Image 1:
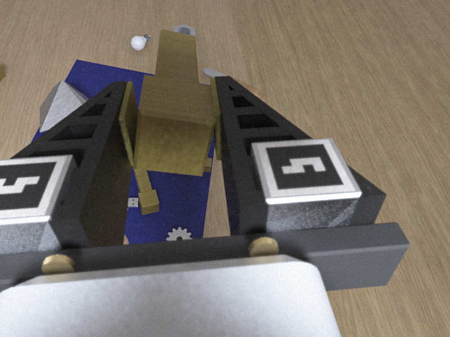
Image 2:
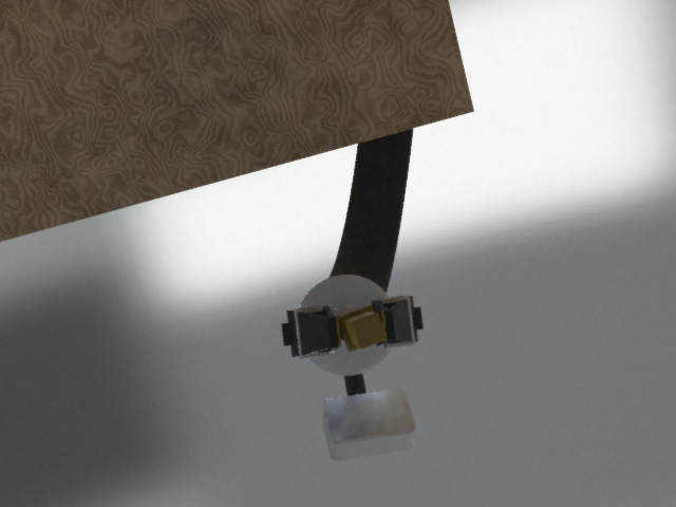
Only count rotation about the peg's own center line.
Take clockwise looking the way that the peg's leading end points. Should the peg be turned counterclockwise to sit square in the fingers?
Yes
